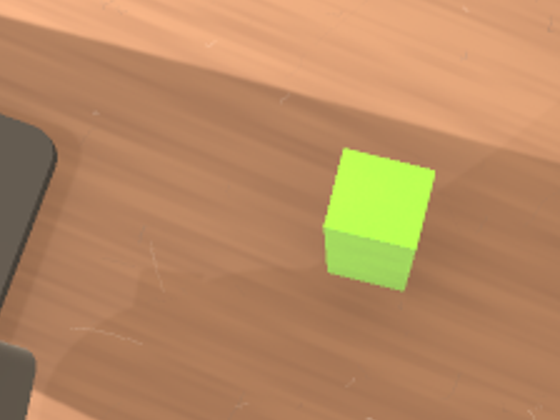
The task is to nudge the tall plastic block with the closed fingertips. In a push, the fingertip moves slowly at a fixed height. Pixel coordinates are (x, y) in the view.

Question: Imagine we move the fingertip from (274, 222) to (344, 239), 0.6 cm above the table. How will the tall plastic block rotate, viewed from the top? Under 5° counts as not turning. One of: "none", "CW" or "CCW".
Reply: none
